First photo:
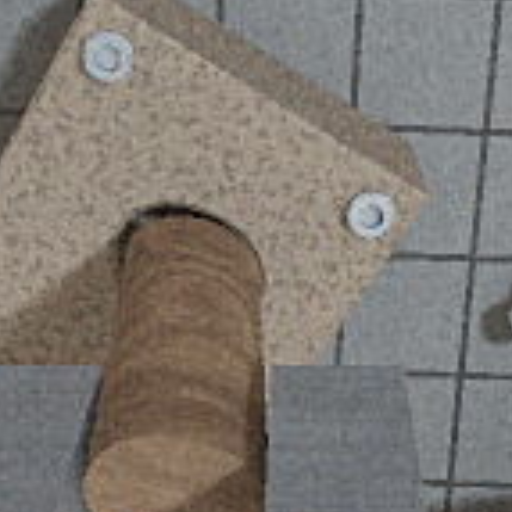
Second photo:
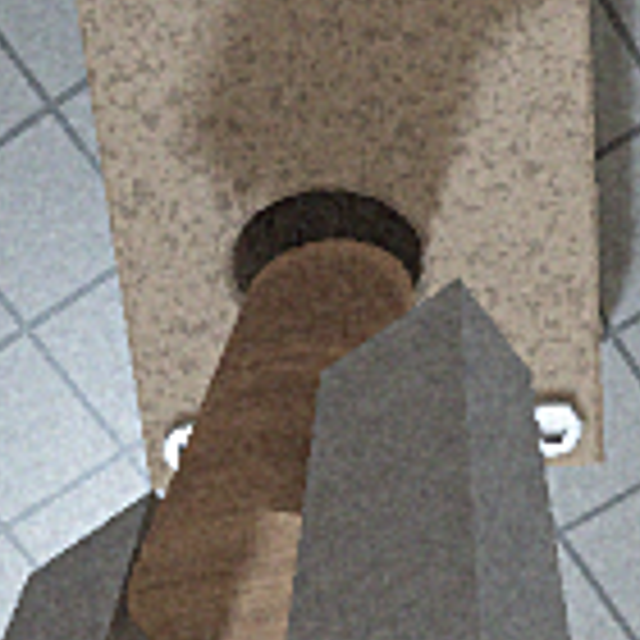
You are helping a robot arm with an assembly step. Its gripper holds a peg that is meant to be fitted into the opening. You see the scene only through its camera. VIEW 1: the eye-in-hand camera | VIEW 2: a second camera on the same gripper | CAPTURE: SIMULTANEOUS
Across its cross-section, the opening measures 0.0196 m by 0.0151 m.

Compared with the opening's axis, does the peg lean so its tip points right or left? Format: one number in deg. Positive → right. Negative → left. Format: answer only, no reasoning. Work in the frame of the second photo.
2
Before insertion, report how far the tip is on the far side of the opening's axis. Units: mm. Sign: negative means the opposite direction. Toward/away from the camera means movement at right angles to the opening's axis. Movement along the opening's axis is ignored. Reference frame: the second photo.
2.2
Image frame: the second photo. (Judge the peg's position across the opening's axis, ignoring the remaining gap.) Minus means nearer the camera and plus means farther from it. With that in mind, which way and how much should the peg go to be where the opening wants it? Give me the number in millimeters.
-2.2 mm
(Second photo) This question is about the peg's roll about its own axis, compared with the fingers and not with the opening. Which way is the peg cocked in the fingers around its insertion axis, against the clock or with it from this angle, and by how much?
With the clock, 21°
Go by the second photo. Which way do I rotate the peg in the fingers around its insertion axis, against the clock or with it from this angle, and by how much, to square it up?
Against the clock, 21°
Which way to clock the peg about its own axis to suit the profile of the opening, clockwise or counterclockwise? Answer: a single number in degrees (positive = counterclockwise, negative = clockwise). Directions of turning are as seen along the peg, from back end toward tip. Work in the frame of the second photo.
-11
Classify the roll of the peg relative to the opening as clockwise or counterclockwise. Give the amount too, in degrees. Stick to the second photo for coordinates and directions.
counterclockwise, 11°
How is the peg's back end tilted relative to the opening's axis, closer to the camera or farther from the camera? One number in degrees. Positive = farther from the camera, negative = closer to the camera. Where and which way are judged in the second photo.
1
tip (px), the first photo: (193, 266)
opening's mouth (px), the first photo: (187, 269)
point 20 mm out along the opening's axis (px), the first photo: (177, 328)
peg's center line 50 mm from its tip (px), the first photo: (181, 455)
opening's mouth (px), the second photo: (327, 264)
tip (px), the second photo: (328, 302)
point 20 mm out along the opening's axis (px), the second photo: (313, 335)
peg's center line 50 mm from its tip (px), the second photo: (261, 536)
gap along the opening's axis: 4.7 mm
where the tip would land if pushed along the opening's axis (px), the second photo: (331, 286)
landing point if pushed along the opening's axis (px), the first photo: (195, 253)
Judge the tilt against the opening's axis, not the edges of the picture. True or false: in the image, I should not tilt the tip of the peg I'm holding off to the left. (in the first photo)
True
